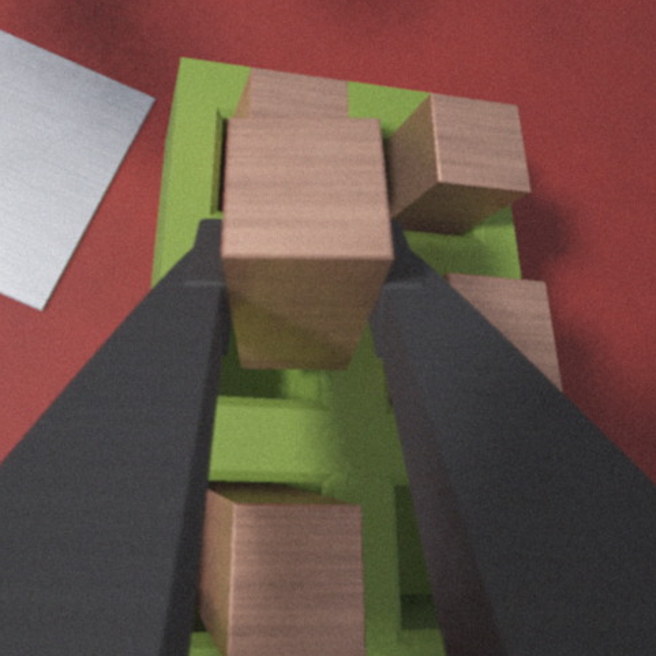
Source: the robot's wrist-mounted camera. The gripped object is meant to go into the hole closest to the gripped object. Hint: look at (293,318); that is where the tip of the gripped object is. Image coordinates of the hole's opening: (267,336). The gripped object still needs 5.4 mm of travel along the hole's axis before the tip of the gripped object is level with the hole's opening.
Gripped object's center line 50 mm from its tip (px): (302,218)
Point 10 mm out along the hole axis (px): (278,329)
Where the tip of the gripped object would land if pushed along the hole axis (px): (287,322)
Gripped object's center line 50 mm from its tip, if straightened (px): (380,261)
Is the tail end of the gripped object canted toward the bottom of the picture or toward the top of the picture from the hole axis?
Up
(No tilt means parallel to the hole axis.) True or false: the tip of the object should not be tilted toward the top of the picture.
False
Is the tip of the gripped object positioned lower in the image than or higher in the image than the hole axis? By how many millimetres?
Higher, 3 mm
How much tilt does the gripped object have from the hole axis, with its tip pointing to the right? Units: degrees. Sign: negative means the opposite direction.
13
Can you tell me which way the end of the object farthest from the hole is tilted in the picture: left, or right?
Left
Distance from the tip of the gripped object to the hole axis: 6 mm
